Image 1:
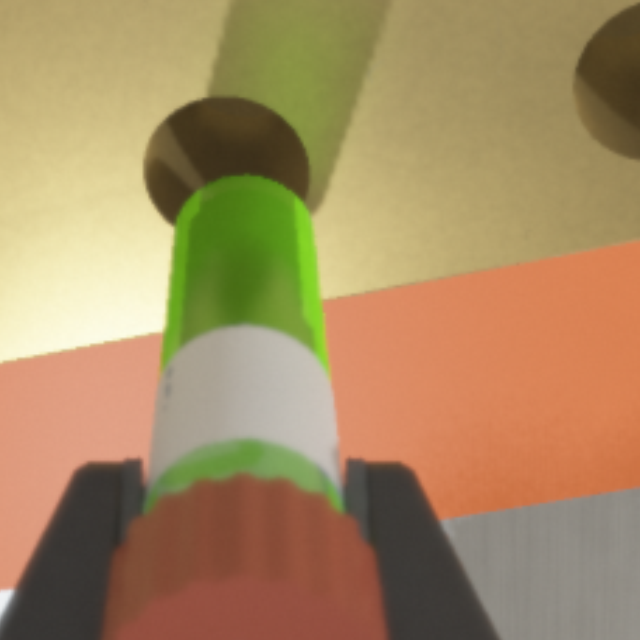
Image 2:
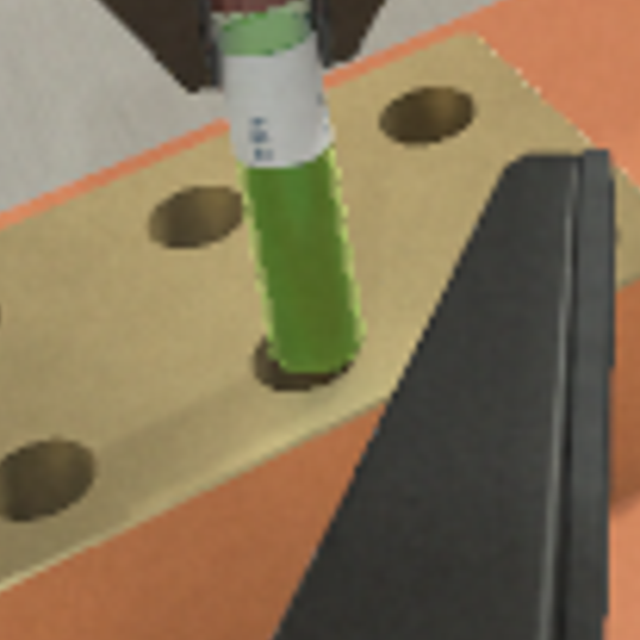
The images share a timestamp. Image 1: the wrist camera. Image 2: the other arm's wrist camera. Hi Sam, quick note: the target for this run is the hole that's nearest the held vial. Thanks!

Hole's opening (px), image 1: (226, 173)
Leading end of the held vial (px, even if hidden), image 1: (244, 238)
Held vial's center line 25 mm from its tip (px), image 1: (244, 374)
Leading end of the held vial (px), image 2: (318, 349)
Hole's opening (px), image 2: (305, 354)
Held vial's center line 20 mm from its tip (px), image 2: (294, 213)
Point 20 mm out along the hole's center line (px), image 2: (273, 232)
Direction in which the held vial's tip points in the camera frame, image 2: [0.08, 0.89, 0.45]
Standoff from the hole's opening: 3.6 mm
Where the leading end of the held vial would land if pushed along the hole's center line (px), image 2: (324, 370)
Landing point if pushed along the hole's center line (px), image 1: (246, 217)
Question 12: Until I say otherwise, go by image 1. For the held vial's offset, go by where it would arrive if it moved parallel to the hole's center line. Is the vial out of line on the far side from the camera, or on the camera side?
On the far side from the camera, 3.8 mm.
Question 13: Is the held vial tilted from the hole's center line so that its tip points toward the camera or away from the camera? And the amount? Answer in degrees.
7° away
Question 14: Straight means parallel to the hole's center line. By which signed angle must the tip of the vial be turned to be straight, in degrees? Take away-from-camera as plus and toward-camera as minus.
-7°
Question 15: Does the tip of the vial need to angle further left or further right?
Further right
